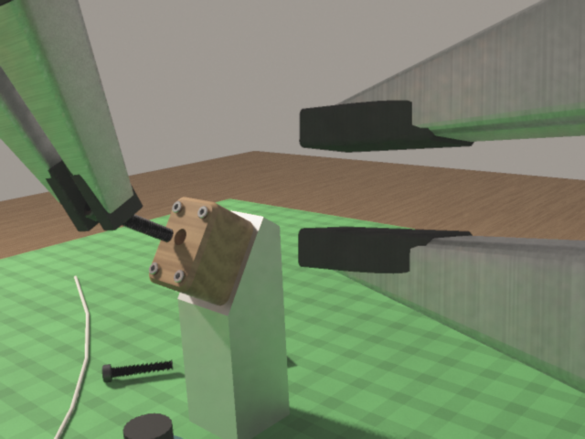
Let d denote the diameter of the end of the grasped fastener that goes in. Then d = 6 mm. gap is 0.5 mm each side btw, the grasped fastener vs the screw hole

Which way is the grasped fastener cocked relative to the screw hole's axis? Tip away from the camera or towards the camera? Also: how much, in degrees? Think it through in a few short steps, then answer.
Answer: If it were straight, the grasped fastener would be seen about 52° from end-on
It's seen about 59° from end-on
Its tail end leans 59 - 52 = 7° away from the camera, so its tip points towards the camera
=> Towards, 7°
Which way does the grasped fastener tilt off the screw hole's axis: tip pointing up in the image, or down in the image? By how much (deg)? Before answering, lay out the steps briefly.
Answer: Tip at [169, 235]
10 mm back along its center line: [148, 227]
If it were straight, that would be at [150, 227]
The difference has a component of 1.0 px down in the image
At about 2.57 px/mm, that's 1.0 / 2.57 = 0.4 mm
Its tail end leans asin(0.4 / 10) = 2° that way, so its tip points up in the image
=> Up, 2°
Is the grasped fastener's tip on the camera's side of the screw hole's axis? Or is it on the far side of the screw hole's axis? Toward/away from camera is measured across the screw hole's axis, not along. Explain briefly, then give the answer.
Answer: Tip at [169, 235], screw hole at [180, 236]
Gap along the axis ≈ 2.6 mm
Pushed straight in, it lands at [174, 237]
Its miss has a component of 5.1 px away from the camera
Scale that way ≈ 1.57 px/mm
Offset = 5.1 / 1.57 = 3.2 mm
=> Far side
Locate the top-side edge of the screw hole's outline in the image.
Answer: [183, 229]
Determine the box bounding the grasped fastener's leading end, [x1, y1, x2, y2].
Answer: [165, 229, 173, 242]
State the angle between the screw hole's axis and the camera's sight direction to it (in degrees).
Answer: 51°
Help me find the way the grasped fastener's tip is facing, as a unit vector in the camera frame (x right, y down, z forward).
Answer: [0.69, 0.33, 0.65]
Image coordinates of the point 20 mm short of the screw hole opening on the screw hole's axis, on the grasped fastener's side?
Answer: [142, 220]
